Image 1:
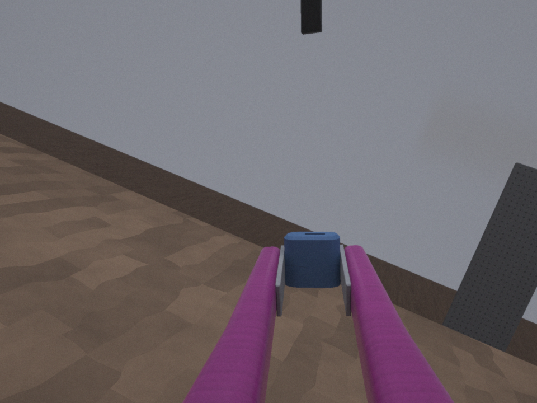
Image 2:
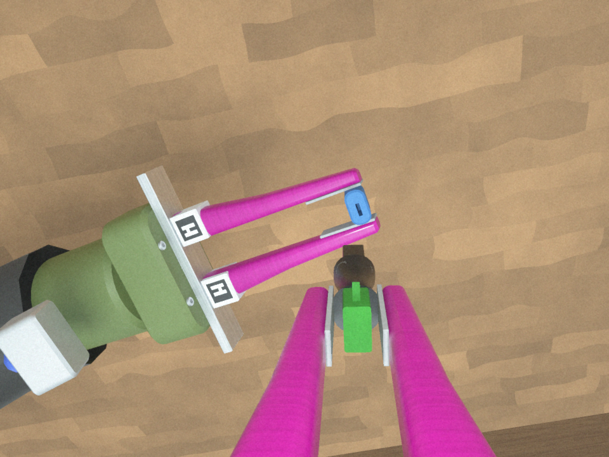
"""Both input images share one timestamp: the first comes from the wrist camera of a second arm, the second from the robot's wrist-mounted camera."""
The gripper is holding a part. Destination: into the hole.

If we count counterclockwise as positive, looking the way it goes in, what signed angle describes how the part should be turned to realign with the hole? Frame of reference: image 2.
17°

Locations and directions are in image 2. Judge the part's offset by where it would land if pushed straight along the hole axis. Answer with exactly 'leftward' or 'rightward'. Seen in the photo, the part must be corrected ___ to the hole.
rightward

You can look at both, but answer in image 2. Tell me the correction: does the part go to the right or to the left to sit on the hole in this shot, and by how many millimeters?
To the right, 4 millimeters

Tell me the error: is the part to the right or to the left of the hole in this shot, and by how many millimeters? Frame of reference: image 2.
To the left, 4 millimeters

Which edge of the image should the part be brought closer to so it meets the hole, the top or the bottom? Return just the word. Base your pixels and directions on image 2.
top
